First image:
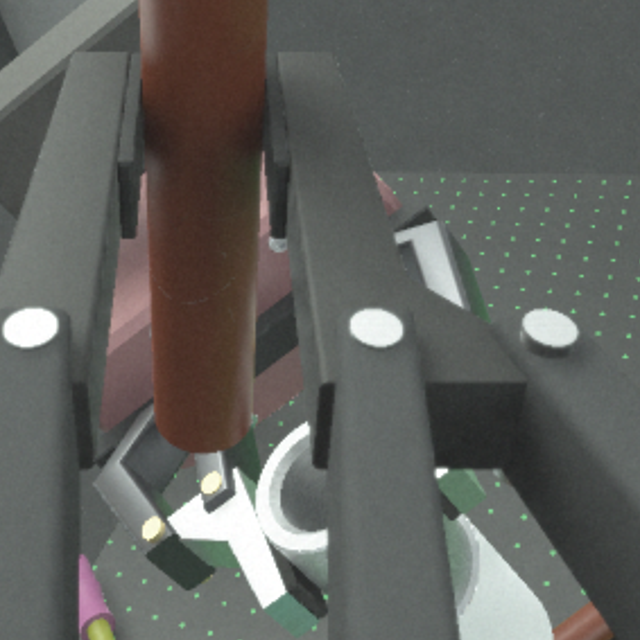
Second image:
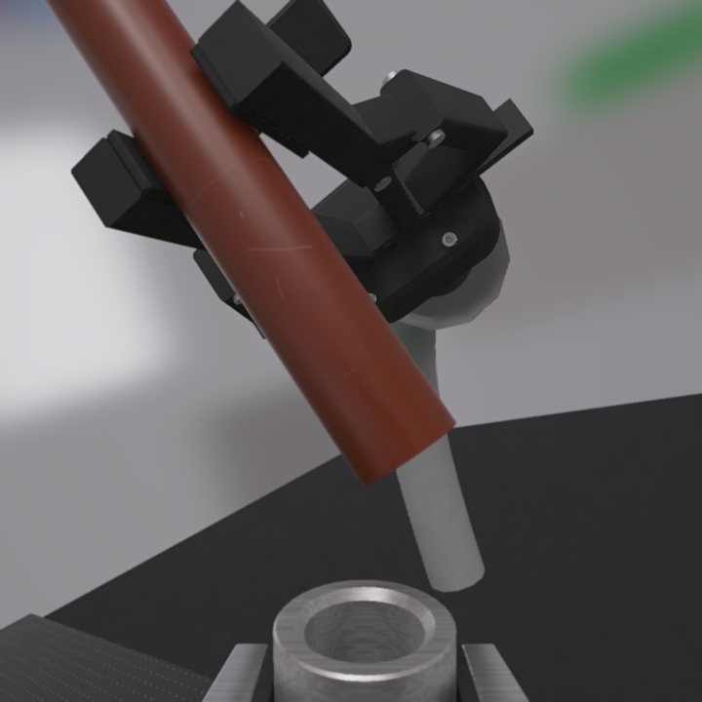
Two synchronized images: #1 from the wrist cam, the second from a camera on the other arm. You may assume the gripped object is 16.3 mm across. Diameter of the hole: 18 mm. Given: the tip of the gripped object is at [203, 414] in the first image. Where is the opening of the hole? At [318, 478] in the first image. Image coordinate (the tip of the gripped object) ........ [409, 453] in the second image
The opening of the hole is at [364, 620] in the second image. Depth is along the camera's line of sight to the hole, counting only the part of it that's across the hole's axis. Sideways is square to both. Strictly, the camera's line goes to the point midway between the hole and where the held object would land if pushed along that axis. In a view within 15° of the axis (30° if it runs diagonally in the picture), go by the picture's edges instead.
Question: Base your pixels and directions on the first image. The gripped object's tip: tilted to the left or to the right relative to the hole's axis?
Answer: Left

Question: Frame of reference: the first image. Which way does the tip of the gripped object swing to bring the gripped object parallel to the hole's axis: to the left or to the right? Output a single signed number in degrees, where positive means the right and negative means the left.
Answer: +29

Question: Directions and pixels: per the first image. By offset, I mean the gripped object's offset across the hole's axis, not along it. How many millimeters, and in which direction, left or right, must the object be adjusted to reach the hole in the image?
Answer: 6.1 mm, right

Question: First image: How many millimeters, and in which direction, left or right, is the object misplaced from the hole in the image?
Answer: 6.1 mm, left
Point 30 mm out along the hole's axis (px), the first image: [222, 379]
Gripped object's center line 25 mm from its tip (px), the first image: [203, 300]
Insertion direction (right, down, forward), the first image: [0.57, 0.70, 0.43]
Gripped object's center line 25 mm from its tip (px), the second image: [313, 311]
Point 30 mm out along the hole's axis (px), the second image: [362, 421]
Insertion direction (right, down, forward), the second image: [0.01, 1.00, 0.07]
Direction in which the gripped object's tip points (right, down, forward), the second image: [0.56, 0.82, -0.11]
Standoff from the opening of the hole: 25.6 mm
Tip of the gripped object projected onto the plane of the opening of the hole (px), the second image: [410, 625]
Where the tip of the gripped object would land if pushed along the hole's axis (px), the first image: [286, 495]
